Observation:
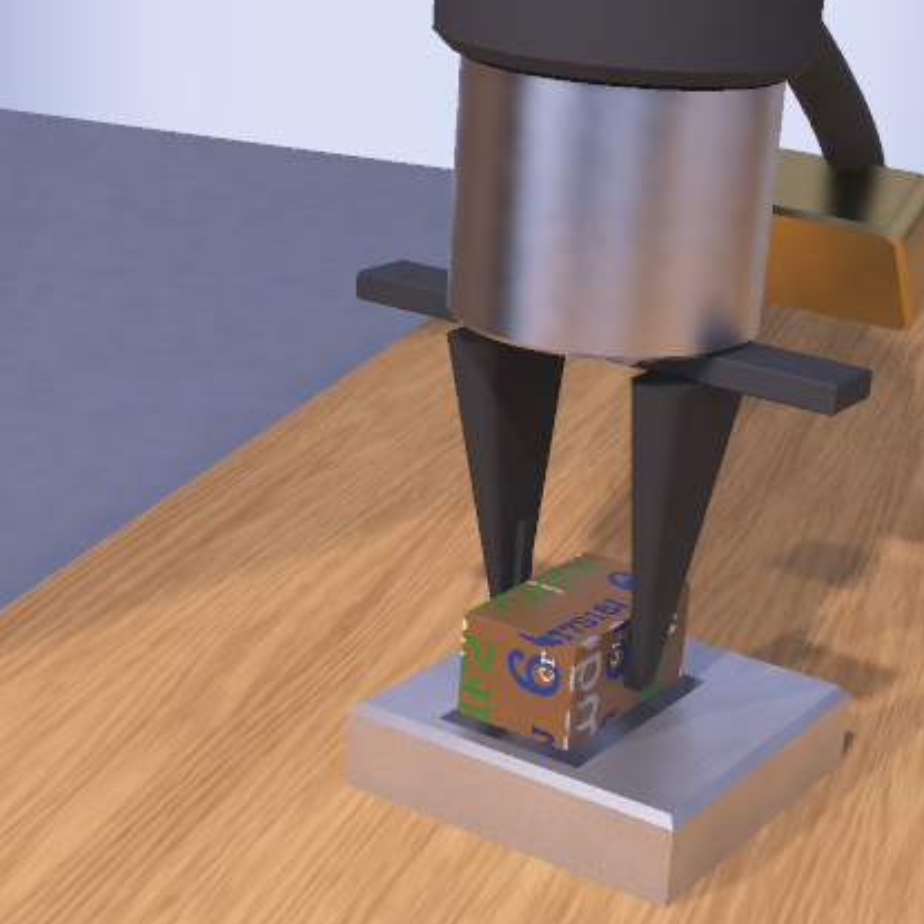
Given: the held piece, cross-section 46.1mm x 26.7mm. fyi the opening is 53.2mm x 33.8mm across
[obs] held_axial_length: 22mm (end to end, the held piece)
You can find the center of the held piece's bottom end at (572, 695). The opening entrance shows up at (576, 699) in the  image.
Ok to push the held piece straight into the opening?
Not yet. Move the held piece 2.9 mm farther from the camera. Then slide it straight in.
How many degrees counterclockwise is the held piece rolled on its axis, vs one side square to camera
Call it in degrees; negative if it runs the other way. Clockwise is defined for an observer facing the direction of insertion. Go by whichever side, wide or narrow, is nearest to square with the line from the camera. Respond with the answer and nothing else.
-30
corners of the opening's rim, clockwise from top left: (439, 718), (576, 639), (706, 681), (577, 768)
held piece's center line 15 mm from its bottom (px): (577, 629)
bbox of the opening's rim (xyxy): [439, 639, 706, 768]
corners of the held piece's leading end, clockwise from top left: (457, 713), (577, 644), (680, 678), (566, 752)
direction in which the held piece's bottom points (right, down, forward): [-0.08, 0.94, 0.33]
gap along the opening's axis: 2.3 mm
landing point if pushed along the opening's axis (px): (571, 704)
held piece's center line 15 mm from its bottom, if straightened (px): (577, 629)
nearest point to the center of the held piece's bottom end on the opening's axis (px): (577, 689)
